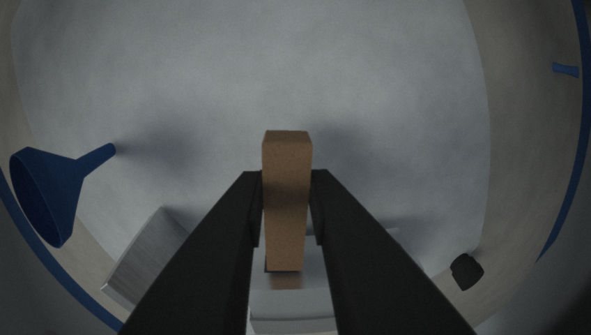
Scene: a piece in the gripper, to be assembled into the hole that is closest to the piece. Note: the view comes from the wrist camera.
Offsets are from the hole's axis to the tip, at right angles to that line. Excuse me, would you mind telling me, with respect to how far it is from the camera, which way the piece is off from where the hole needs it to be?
Too near the camera
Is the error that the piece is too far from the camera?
No
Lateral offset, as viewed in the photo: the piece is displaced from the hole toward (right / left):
Right
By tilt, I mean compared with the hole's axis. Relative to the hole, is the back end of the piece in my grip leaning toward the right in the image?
Yes
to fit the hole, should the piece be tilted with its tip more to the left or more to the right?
right
